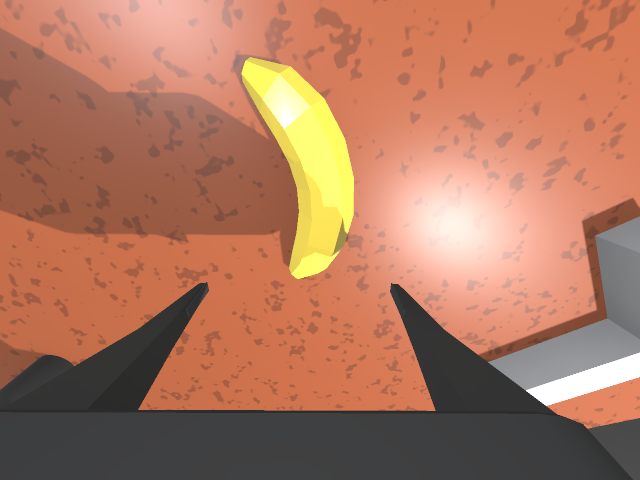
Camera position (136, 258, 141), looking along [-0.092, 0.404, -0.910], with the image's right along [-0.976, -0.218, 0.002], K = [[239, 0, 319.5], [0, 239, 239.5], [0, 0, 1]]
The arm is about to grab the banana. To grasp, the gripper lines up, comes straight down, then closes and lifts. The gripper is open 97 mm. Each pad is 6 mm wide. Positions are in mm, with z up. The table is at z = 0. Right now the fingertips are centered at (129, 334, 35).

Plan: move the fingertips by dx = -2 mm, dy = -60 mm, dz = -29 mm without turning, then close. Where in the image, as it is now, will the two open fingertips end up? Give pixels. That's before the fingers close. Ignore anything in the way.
(238, 165) and (416, 166)

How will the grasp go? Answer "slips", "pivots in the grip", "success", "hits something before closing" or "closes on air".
success

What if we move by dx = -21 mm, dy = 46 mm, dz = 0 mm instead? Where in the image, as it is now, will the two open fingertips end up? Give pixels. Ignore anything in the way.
(241, 352) and (398, 353)
